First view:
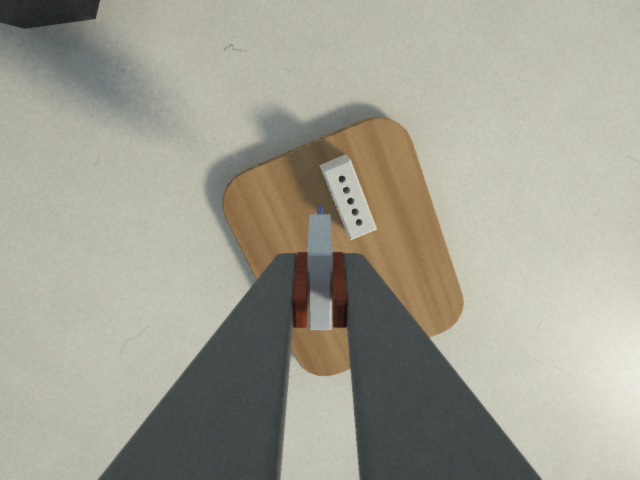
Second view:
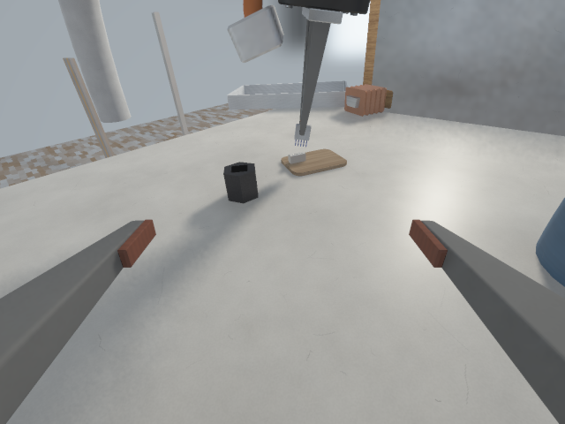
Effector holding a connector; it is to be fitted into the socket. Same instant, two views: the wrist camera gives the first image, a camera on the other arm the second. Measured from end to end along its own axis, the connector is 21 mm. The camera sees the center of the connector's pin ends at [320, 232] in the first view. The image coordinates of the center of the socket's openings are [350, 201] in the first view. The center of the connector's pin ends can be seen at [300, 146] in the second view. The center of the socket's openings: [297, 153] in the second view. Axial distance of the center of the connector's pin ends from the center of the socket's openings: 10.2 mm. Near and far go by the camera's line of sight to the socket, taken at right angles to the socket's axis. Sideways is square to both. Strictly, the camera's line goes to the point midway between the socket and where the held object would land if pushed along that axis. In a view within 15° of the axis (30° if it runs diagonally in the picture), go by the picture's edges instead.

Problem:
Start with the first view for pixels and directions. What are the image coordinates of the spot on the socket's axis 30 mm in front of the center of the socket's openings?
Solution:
[380, 248]
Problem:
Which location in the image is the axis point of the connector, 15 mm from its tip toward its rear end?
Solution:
[320, 274]
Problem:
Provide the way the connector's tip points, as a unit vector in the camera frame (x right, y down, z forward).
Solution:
[0.00, -0.46, 0.89]
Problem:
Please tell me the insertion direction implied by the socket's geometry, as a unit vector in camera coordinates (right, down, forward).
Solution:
[-0.08, -0.31, 0.95]
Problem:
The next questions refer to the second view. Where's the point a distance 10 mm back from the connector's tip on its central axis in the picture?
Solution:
[302, 136]
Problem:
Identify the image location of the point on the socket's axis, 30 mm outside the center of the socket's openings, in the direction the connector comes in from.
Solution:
[296, 123]
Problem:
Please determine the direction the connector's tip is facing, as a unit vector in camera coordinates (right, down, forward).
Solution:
[-0.10, 0.79, 0.61]
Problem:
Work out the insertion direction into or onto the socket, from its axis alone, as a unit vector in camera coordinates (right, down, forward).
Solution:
[0.06, 0.84, 0.54]
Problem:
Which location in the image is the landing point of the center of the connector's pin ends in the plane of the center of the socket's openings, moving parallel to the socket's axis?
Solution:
[300, 156]
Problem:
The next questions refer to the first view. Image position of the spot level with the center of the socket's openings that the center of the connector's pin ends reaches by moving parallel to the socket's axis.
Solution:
[316, 218]
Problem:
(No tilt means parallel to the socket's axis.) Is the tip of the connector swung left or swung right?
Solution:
It's swung right.
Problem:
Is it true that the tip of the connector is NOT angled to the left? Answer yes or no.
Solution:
yes
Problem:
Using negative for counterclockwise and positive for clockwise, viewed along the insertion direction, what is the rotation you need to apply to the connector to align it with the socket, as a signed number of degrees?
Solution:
-21.8°
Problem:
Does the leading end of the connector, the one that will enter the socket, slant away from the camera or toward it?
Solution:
toward
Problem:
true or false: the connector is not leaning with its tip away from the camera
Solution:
true
